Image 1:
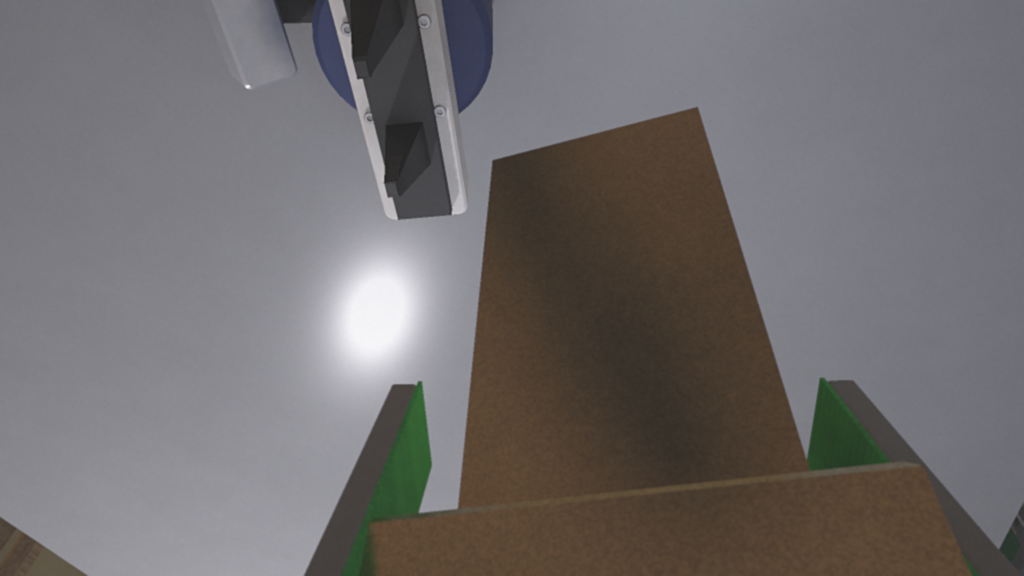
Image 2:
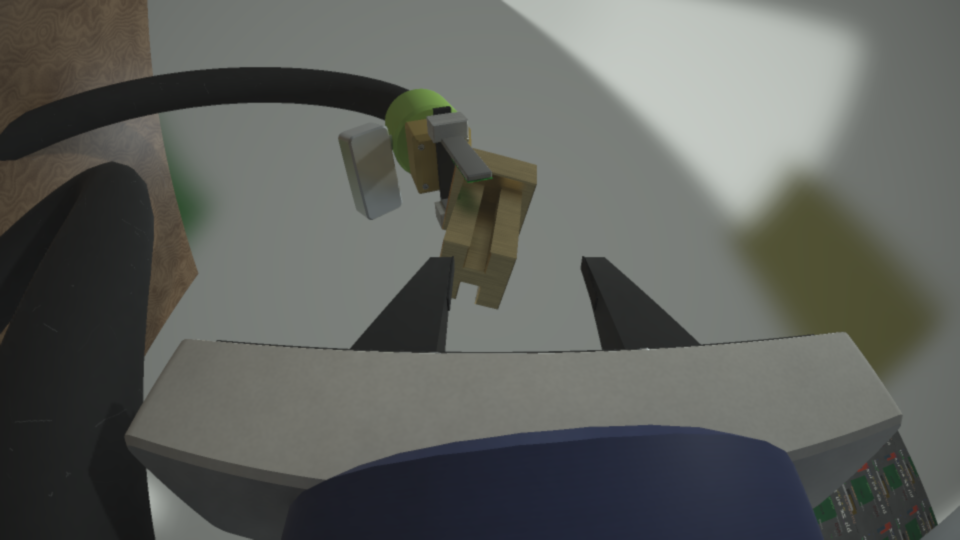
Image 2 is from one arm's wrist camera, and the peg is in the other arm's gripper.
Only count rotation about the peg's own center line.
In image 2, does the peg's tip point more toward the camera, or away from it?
Toward
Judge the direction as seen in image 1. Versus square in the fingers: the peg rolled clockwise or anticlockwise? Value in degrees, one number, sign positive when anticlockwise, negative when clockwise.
+14.5
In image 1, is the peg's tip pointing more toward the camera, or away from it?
Away
